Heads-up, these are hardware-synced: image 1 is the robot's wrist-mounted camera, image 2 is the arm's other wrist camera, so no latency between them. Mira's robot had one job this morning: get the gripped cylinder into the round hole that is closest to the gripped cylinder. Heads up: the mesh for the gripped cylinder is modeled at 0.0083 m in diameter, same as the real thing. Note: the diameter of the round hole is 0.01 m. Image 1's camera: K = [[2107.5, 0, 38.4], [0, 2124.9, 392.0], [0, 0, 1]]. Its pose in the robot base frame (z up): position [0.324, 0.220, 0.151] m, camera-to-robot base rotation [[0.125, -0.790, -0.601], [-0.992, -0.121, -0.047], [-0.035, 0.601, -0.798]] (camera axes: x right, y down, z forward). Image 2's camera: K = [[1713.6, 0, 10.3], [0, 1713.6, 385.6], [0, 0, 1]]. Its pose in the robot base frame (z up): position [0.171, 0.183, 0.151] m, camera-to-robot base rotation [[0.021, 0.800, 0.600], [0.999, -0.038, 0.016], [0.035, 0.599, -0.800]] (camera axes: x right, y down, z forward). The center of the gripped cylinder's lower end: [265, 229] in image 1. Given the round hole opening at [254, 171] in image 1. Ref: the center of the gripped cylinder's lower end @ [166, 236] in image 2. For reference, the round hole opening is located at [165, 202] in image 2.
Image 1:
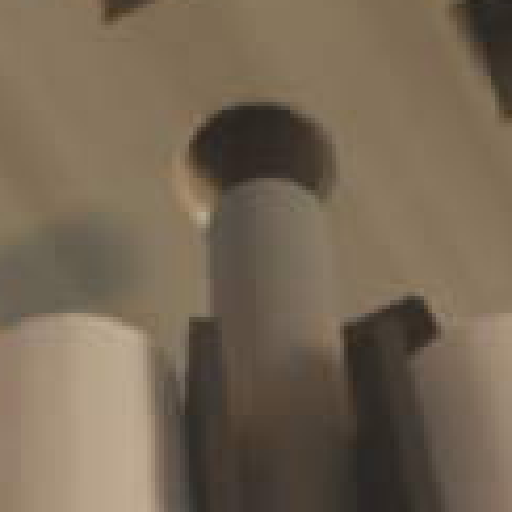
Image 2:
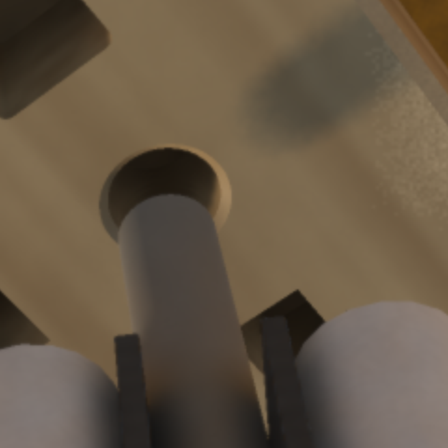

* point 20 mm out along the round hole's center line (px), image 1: [269, 335]
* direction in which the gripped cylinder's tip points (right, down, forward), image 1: [0.04, -0.60, 0.80]
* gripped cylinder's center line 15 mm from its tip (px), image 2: [187, 339]
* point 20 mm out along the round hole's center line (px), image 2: [192, 333]
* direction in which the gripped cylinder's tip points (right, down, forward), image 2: [-0.04, -0.60, 0.80]
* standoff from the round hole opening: 6.6 mm
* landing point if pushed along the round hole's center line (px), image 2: [158, 196]
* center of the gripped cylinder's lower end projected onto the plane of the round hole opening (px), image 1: [261, 179]
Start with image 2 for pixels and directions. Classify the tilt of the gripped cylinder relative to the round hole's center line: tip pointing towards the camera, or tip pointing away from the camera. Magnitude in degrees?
0°
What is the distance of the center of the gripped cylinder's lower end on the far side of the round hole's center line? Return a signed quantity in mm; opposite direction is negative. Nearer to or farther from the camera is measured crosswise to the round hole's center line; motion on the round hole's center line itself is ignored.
-0.7
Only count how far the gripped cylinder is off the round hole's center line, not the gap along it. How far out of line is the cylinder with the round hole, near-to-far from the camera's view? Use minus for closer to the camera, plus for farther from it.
-0.7 mm
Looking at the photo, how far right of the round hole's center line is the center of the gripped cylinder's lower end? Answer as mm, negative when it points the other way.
-0.5
